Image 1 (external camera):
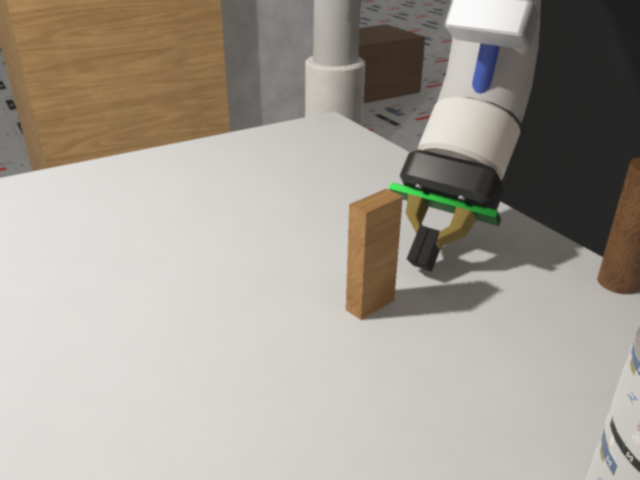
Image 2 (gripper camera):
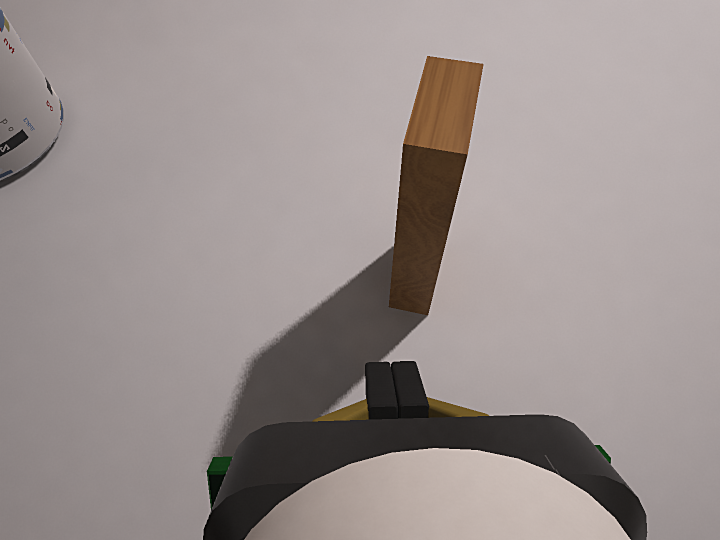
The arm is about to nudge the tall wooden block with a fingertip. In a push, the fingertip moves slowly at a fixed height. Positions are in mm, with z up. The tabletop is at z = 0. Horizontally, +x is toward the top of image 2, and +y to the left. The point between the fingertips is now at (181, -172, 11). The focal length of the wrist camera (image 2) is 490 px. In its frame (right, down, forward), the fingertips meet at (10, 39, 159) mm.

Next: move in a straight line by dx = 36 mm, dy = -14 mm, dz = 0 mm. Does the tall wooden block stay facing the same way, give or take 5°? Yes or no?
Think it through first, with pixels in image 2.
The push goes from (391, 389) to (426, 292).
In image 2, it goes mostly up.
The center of mass is at (427, 207). Projected to the push's height, it's at (418, 258).
The push's line passes right of the center of mass.
Pushing up, right of the center of mass, turns it counterclockwise.
Answer: No

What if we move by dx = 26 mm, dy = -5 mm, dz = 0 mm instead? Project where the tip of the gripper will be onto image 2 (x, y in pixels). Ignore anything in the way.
(403, 316)

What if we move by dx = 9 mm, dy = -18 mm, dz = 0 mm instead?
(445, 361)

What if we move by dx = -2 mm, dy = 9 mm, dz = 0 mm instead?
(364, 395)

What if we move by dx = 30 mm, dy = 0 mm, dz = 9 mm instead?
(389, 293)
